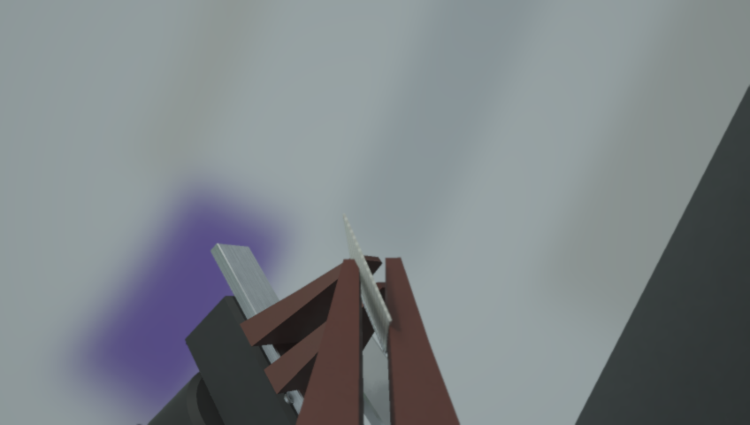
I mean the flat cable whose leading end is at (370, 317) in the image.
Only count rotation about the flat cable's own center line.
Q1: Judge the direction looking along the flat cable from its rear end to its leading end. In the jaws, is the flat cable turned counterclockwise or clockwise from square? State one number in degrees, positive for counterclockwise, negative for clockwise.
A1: 22
